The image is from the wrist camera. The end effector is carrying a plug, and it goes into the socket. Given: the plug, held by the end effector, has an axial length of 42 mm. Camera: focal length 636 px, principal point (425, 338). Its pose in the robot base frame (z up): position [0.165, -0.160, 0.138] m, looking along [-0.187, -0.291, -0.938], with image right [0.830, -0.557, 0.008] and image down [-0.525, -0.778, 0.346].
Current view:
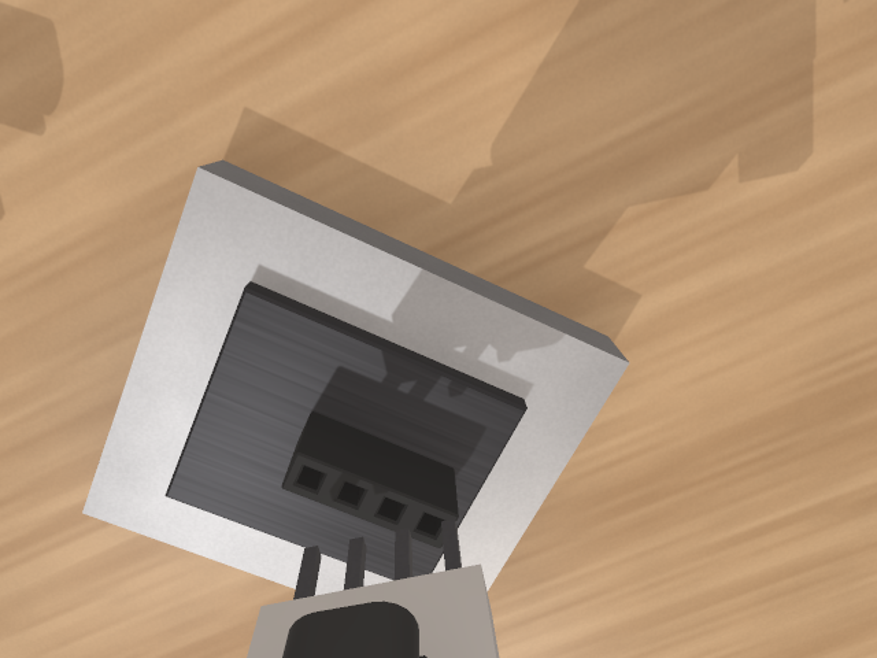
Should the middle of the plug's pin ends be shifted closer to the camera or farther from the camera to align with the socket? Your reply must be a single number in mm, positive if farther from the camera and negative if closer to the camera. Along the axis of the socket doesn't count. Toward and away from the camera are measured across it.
-1.0
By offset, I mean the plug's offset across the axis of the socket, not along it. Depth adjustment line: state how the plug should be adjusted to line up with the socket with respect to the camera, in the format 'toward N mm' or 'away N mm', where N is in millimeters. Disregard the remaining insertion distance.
toward 1.0 mm
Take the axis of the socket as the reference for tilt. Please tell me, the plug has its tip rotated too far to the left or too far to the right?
Too far to the left.
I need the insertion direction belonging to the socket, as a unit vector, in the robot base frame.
[0.00, 0.00, -1.00]
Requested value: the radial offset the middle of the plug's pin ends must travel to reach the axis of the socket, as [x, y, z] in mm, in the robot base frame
[-1.2, 2.4, 0.0]
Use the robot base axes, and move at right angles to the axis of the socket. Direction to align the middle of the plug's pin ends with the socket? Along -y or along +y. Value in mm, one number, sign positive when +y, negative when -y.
2.4
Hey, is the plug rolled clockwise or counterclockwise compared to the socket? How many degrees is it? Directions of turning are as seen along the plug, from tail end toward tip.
counterclockwise, 37 degrees
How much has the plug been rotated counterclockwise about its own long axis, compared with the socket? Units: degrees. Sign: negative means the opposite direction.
37
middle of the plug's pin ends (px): (380, 539)
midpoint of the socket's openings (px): (370, 503)
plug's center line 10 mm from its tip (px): (378, 580)
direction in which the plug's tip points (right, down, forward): [-0.03, -0.36, 0.93]
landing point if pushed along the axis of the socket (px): (383, 509)
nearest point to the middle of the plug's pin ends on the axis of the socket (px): (367, 532)
